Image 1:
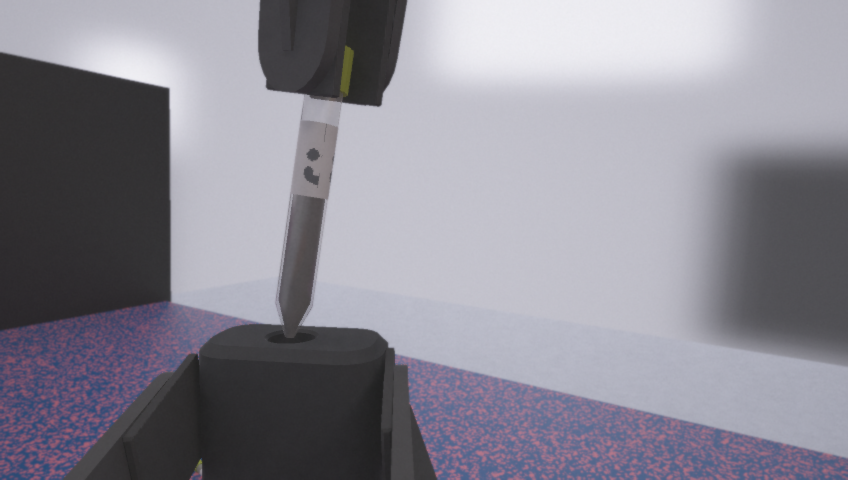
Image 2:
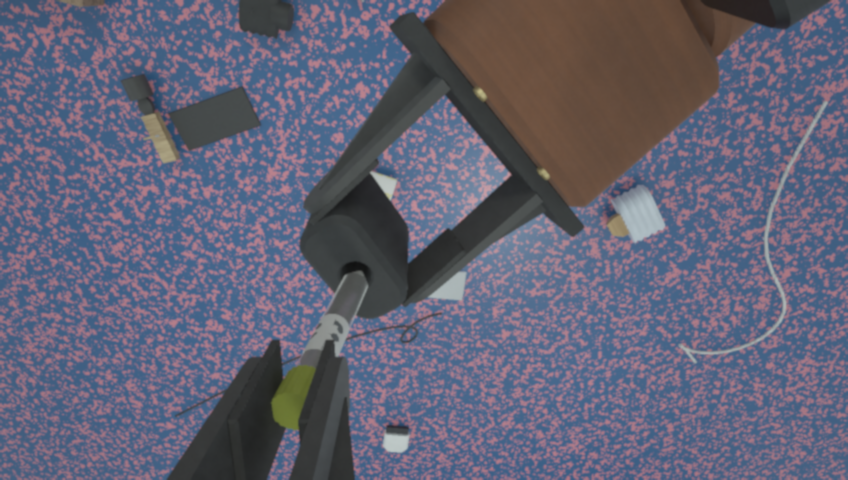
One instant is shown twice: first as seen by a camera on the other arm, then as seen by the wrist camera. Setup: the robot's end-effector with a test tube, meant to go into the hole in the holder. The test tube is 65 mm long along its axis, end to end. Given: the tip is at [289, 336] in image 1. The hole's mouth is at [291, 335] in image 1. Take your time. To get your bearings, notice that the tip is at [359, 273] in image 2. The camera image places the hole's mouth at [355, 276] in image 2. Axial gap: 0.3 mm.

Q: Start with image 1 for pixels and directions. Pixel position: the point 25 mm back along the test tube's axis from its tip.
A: [304, 228]
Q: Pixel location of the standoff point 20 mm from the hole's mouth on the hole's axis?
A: [291, 250]
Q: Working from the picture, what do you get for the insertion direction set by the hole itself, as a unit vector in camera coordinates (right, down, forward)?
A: [-0.01, 1.00, 0.09]
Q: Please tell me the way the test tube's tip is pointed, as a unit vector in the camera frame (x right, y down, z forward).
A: [-0.15, 0.99, 0.05]
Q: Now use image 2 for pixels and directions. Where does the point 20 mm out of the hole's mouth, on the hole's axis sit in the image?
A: [348, 311]
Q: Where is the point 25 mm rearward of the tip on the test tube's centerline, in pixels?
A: [340, 313]
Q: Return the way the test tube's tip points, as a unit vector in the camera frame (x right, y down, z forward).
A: [0.11, -0.40, 0.91]
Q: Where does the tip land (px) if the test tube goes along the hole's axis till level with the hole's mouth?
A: [359, 273]
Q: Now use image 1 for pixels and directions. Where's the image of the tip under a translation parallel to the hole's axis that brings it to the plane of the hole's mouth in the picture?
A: [289, 338]
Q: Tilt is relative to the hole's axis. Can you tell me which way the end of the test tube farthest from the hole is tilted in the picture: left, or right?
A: Right
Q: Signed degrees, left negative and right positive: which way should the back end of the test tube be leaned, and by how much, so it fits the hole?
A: -8°
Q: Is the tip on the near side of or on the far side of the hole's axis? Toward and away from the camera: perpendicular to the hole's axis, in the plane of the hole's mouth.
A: near side
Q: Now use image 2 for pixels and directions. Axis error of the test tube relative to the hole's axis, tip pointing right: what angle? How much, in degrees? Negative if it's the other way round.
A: 8
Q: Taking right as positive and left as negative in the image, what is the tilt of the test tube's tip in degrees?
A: 8°
